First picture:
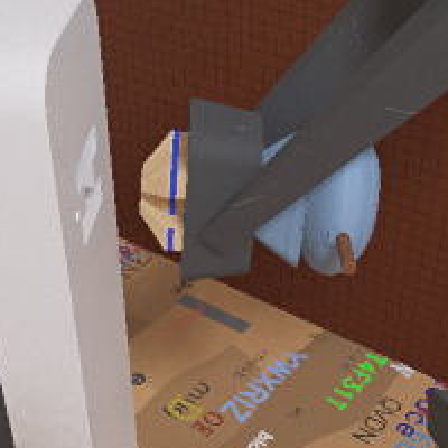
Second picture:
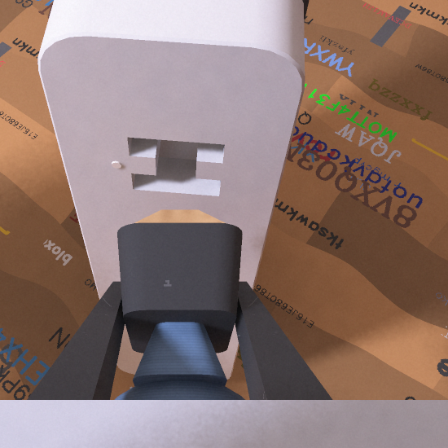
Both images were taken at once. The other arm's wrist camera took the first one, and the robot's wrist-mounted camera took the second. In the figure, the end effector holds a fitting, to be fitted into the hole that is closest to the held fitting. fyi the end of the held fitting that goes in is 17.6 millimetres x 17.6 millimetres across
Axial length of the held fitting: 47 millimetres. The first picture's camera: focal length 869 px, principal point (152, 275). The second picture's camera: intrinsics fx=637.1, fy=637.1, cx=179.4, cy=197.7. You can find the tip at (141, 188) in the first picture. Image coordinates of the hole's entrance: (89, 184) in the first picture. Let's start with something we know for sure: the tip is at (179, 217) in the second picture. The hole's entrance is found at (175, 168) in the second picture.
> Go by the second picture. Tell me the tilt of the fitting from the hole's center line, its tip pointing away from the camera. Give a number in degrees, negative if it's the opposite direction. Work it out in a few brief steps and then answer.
If it were straight, the fitting would be seen about 60° from end-on
It's seen about 65° from end-on
Its rear end leans 65 - 60 = 5° further from the camera, so its tip points nearer to the camera
=> -5

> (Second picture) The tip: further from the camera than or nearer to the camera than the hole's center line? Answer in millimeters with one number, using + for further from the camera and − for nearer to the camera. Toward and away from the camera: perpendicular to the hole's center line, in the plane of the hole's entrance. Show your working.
The second picture: tip at (179, 217), hole at (175, 168)
The first picture: tip at (141, 188), hole at (89, 184)
Let g be the gap along the axis, d the offset away from the second picture's camera, and s the offset to the right in the second picture
s ≈ 1.9 mm
In the second picture it looks 9.5 mm out along the axis: 0.83 g + 0.56 d = 9.5
In the first picture it looks 0.5 mm across the axis (down is positive): 0.88 d - 0.47 s = 0.5
Solving: g = 10.4 mm, d = 1.6 mm
=> 1.6

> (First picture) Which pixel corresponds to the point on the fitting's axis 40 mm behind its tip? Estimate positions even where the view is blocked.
(336, 199)

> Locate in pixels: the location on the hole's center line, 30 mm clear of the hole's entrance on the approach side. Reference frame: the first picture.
(236, 188)

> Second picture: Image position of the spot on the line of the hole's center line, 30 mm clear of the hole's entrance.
(160, 307)

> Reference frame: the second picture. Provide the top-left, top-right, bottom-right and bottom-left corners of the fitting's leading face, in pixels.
(161, 209), (198, 209), (197, 225), (162, 225)

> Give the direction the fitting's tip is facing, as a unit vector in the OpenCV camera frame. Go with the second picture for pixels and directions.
[0.00, -0.89, 0.45]

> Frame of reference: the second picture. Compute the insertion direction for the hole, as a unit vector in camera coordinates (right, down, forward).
[0.09, -0.85, 0.52]

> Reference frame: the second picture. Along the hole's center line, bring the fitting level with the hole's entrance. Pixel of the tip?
(184, 173)

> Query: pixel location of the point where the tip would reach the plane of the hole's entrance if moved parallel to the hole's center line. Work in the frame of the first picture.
(92, 187)

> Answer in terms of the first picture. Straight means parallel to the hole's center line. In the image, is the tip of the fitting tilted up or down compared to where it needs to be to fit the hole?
up

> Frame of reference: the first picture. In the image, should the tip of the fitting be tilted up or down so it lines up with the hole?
down
